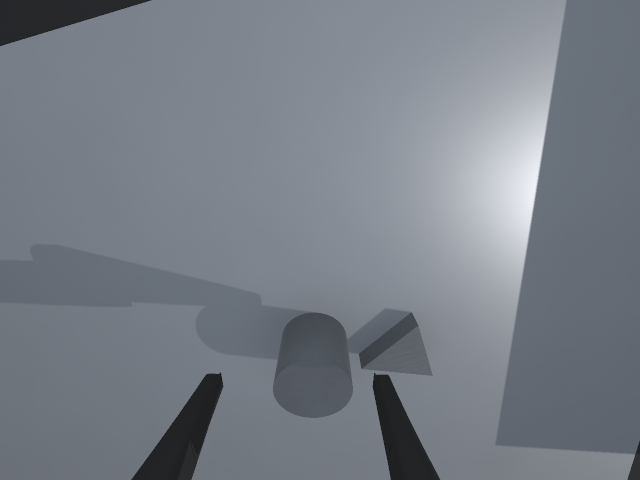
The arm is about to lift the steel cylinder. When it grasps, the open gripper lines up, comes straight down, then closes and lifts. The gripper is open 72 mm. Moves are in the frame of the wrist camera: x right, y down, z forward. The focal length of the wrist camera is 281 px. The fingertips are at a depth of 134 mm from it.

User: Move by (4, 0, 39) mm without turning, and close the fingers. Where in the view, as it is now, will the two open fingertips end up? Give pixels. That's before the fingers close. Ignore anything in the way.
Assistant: (250, 347) and (367, 347)

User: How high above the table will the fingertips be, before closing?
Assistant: 13 mm

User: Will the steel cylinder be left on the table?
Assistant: No

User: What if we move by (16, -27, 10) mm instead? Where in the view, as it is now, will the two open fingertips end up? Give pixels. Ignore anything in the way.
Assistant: (260, 317) and (400, 317)

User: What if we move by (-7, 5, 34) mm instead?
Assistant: (230, 359) and (350, 360)
